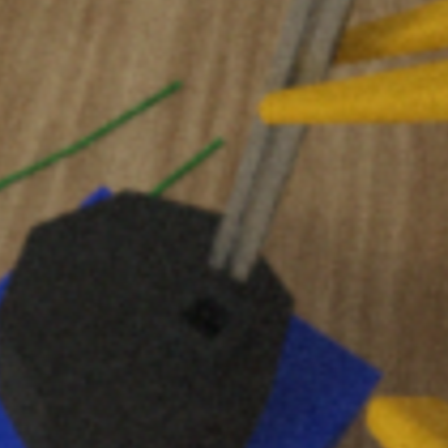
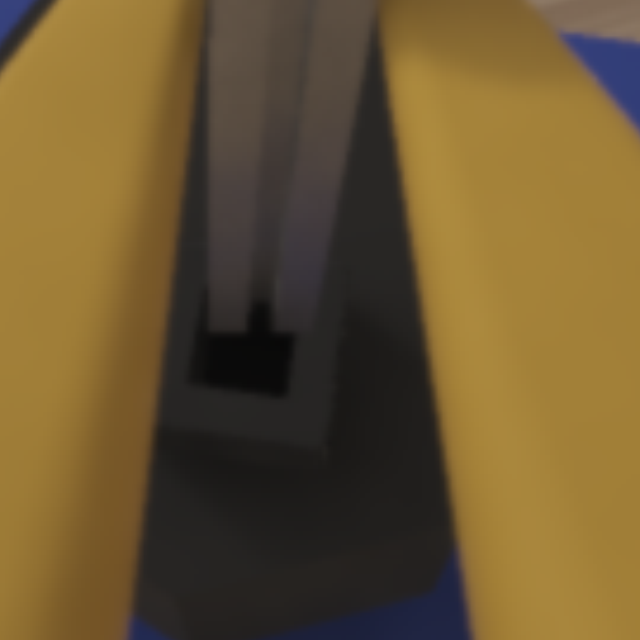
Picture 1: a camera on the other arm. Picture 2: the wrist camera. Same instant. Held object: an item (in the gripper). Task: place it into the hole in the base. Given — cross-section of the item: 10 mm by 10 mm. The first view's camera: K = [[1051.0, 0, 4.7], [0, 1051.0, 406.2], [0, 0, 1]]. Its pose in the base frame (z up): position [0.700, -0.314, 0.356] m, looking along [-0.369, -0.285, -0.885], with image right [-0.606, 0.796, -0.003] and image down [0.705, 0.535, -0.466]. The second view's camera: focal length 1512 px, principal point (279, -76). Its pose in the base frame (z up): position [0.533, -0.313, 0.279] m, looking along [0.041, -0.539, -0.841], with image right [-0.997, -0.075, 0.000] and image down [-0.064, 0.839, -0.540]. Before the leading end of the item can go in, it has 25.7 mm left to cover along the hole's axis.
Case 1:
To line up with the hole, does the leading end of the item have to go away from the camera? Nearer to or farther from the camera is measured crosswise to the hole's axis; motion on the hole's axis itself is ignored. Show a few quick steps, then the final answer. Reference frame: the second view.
The second view: bottom at (259, 279), hole at (244, 341)
The first view: bottom at (235, 259), hole at (207, 316)
Let g be the gap along the axis, d the offset away from the second view's camera, and s the offset to the right in the second view
s ≈ 1.9 mm
In the second view it looks 5.7 mm out along the axis: 0.3 g + 0.95 d - 0.02 s = 5.7
In the first view it looks 15.7 mm out along the axis: 0.56 g + 0.15 d + 0.81 s = 15.7
Solving: g = 25.9 mm, d = -2.1 mm
Answer: yes
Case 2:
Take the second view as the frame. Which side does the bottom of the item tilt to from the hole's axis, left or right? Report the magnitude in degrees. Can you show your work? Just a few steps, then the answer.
Bottom at (259, 279)
50 mm back along its center line: (282, 37)
If it were straight, that would be at (251, 33)
The difference has a component of 30.5 px right
At about 14.4 px/mm, that's 30.5 / 14.4 = 2.1 mm
Its upper end leans asin(2.1 / 50) = 2° that way, so its bottom points left
Answer: left, 2°
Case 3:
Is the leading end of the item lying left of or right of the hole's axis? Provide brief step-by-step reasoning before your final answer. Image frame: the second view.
Bottom at (259, 279), hole at (244, 341)
Gap along the axis ≈ 25.7 mm
Pushed straight in, it lands at (262, 358)
Its miss has a component of 16.8 px right
Scale that way ≈ 8.94 px/mm
Offset = 16.8 / 8.94 = 1.9 mm
Answer: right
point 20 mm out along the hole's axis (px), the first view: (220, 274)
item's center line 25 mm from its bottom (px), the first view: (257, 193)
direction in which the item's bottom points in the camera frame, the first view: [-0.02, 0.50, 0.87]
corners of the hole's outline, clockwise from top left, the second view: (203, 285), (301, 300), (286, 399), (185, 384)
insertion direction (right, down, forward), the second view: [0.00, 0.54, 0.84]
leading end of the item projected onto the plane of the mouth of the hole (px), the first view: (217, 314)
